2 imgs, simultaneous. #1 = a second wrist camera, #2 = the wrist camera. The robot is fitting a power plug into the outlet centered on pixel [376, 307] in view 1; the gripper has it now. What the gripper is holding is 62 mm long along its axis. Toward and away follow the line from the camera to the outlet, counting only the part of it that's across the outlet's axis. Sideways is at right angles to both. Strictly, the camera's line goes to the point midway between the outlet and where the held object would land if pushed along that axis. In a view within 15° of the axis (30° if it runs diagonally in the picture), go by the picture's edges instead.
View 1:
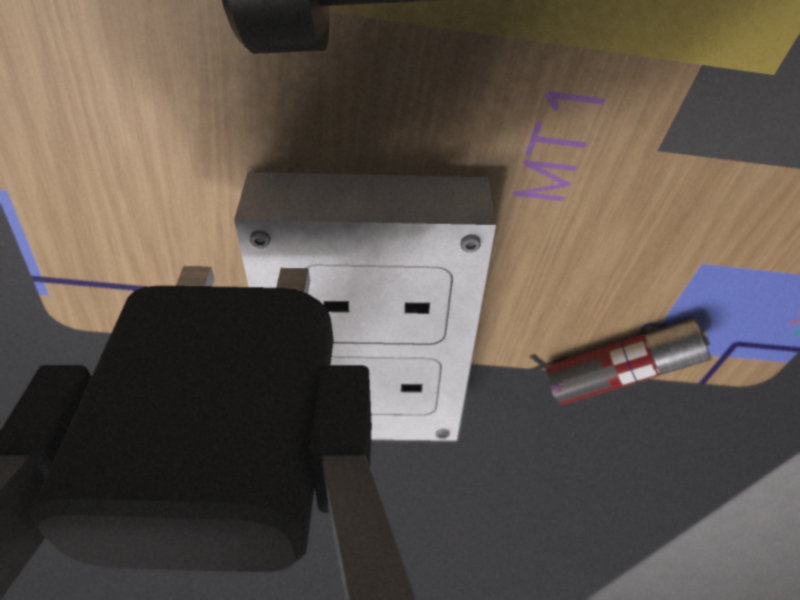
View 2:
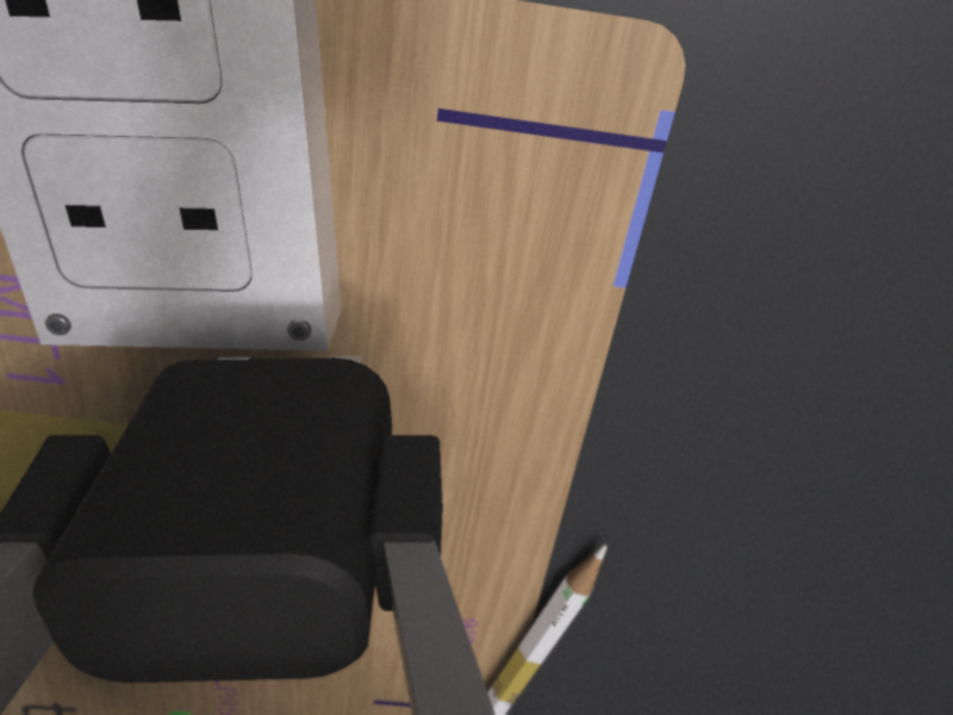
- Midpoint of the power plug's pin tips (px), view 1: (247,271)
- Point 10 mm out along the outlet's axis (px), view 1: (375,335)
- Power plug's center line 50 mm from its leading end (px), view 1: (191,474)
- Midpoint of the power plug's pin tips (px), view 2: (291,364)
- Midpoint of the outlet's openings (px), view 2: (142,217)
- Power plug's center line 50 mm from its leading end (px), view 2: (227,557)
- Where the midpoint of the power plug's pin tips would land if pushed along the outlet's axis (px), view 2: (304,331)
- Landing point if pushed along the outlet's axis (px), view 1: (256,235)

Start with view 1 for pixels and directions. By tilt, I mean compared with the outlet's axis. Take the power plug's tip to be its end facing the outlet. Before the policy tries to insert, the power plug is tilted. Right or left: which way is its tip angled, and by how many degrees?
Right, 2 degrees

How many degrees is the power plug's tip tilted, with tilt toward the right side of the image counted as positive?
2°

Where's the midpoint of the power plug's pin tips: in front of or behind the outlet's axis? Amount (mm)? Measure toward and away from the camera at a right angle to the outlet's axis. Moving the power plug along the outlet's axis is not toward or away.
In front, 20.4 mm

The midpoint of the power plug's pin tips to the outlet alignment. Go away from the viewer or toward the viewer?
Away

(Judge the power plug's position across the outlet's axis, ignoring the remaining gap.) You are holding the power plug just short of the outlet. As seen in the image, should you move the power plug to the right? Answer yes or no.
Yes

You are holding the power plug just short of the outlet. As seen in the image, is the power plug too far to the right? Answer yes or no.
No

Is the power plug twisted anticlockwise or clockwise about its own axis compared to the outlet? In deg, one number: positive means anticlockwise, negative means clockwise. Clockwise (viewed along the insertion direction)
1

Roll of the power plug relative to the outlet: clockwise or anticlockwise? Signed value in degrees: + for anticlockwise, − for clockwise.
1

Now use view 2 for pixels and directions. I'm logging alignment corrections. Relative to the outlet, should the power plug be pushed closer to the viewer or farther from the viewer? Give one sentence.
It should be pushed closer to the viewer.

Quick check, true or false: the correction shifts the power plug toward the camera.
True
